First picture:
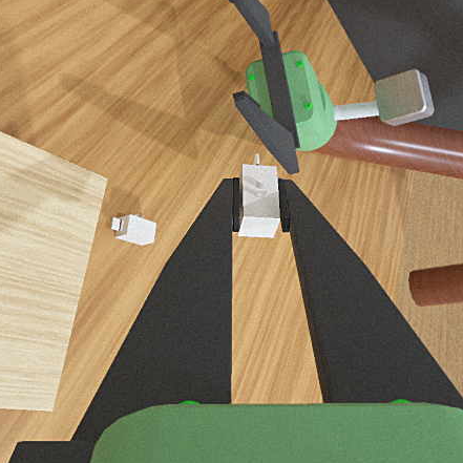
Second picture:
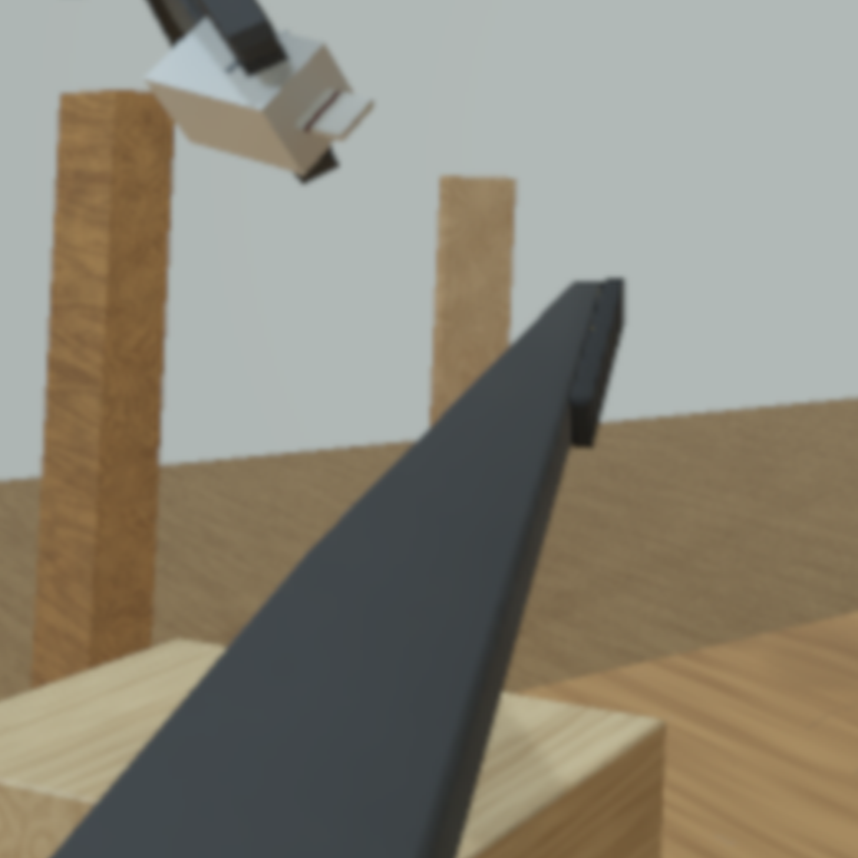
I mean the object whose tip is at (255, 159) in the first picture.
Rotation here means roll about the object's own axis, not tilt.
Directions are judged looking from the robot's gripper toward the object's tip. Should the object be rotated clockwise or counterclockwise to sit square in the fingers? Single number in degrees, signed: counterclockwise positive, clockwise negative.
+6
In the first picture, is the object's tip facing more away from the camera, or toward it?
away
